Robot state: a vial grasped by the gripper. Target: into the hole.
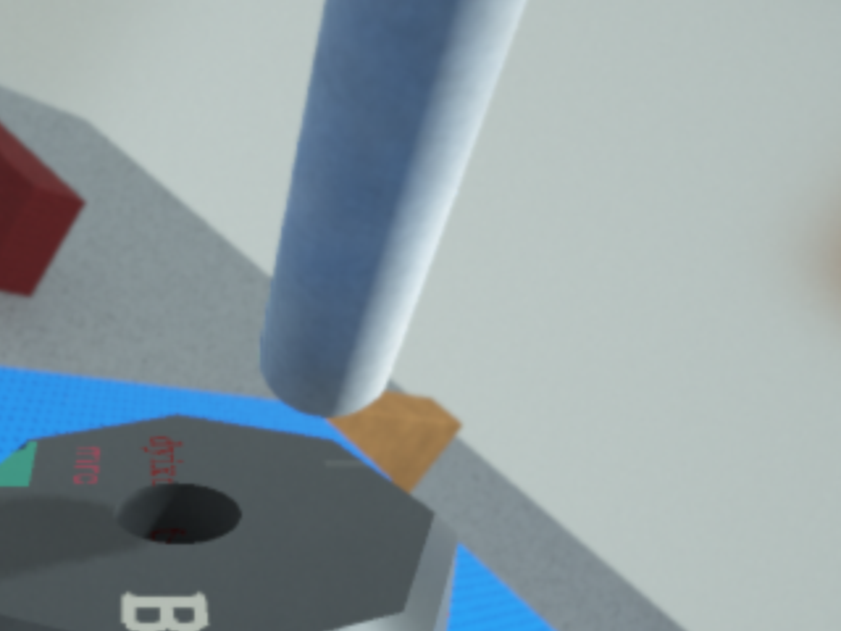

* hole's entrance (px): (177, 512)
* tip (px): (320, 369)
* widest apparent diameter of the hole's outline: 126 px
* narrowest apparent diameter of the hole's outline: 61 px
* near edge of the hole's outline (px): (172, 544)
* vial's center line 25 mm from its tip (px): (405, 61)
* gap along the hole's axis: 12.5 mm
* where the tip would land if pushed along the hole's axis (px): (309, 532)

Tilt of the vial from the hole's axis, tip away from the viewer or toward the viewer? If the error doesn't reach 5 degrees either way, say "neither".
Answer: away

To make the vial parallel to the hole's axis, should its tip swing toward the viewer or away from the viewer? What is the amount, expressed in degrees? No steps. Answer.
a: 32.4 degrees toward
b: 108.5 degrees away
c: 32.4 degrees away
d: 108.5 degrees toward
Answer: a

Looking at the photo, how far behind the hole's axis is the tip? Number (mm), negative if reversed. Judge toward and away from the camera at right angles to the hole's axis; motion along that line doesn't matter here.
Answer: -2.0

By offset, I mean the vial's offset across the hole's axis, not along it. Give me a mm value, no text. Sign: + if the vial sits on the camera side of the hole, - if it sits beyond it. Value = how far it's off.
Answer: 2.0

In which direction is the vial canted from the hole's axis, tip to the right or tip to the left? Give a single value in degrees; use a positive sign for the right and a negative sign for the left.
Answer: -4.7
